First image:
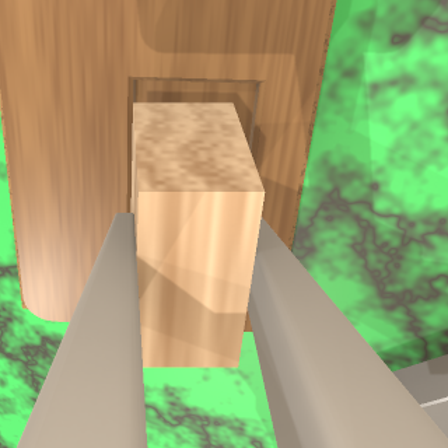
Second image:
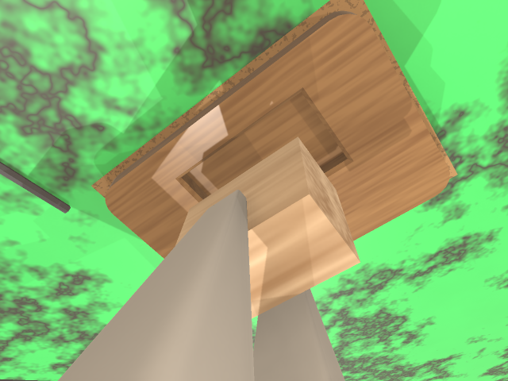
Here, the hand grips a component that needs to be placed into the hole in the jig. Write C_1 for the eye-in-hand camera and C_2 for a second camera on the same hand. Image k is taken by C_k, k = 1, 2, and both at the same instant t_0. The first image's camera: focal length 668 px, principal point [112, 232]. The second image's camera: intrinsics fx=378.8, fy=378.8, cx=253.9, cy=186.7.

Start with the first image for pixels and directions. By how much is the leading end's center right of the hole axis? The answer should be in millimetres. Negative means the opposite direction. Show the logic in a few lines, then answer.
Leading end at [177, 188], hole at [189, 178]
Gap along the axis ≈ 11.7 mm
Pushed straight in, it lands at [178, 164]
Its miss has a component of 11.9 px left
Scale that way ≈ 3.88 px/mm
Offset = 11.9 / 3.88 = 3.1 mm
=> -3.1
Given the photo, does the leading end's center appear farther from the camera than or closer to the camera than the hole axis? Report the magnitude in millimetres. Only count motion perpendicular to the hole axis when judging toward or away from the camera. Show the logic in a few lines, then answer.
The first image: leading end at [177, 188], hole at [189, 178]
The second image: leading end at [261, 199], hole at [263, 170]
Let g be the gap along the axis, d the offset away from the first image's camera, and s the offset to the right in the first image
s ≈ -3.1 mm
In the first image it looks 2.3 mm out along the axis: 0.5 g + 0.86 d + 0.01 s = 2.3
In the second image it looks 9.8 mm out along the axis: 0.47 g - 0.51 d - 0.72 s = 9.8
Solving: g = 11.7 mm, d = -4.1 mm
=> Closer, 4.1 mm
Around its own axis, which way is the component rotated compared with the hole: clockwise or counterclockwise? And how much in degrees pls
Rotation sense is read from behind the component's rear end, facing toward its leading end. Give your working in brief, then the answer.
Across its leading end, its midline runs from [131, 188] to [223, 188]
Matched to the hole, that would run from [131, 188] to [223, 187]
So it's rolled about 0°
=> 0 degrees
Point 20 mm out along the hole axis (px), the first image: [190, 220]
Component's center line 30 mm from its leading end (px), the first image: [189, 263]
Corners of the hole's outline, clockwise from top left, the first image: [133, 82], [260, 85], [238, 260], [131, 255]
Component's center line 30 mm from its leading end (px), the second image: [258, 253]
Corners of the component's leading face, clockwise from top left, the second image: [189, 208], [298, 136], [336, 189], [229, 252]
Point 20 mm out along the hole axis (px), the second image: [265, 200]
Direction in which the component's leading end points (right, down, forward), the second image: [0.04, -0.45, 0.89]
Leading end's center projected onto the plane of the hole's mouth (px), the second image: [260, 182]
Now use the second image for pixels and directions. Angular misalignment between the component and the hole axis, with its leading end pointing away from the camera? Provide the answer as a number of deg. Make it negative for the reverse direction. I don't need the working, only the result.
4
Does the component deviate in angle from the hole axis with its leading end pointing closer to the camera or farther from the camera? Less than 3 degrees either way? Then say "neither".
Farther
